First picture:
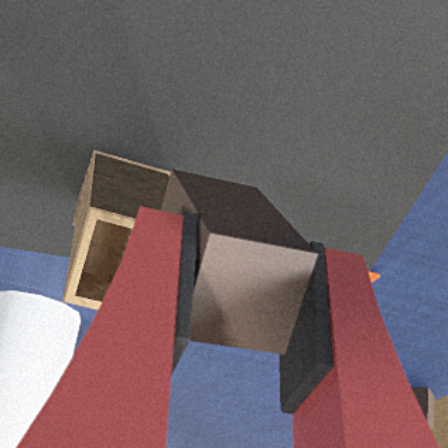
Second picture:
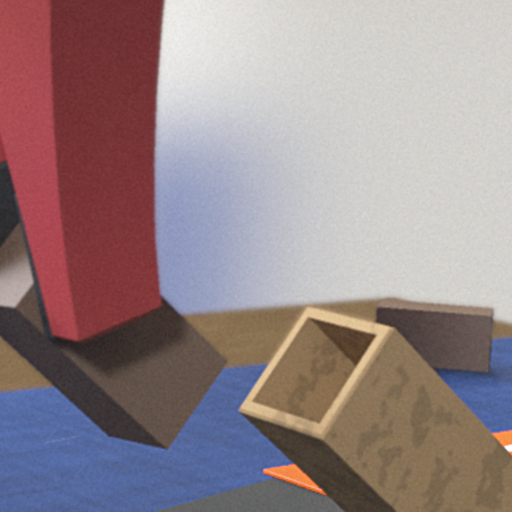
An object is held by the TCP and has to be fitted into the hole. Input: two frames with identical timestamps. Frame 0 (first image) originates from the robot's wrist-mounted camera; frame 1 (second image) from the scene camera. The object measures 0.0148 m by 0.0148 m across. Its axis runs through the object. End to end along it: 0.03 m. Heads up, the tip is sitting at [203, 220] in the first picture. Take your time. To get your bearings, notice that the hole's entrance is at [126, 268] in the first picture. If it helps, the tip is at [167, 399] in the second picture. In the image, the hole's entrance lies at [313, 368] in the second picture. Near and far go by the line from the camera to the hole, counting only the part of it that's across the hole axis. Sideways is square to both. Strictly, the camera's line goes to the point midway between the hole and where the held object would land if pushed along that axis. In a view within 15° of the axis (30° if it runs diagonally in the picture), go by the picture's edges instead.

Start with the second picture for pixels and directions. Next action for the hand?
Tilt the object's tail end 6° to the near side, pivoting on its tip. Roll it 3° clockwise, as seen from its tail end. Shift the object 17.0 mm toward the top of the picture and 4.1 mm to the near side. Then guide it straight in.

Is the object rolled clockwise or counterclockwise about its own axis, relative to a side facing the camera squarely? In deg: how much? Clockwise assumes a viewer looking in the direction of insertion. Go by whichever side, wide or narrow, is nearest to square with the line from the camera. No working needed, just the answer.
18° counterclockwise
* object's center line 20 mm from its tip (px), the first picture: [231, 266]
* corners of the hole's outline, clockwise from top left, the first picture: [96, 219], [177, 240], [153, 314], [74, 295]
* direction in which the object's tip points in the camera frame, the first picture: [-0.24, -0.33, 0.91]
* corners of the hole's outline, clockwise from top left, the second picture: [308, 316], [377, 334], [319, 423], [251, 401]
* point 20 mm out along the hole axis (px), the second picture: [230, 284]
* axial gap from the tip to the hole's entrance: 11.4 mm
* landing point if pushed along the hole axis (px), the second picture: [216, 444]
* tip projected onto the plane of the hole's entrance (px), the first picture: [195, 203]
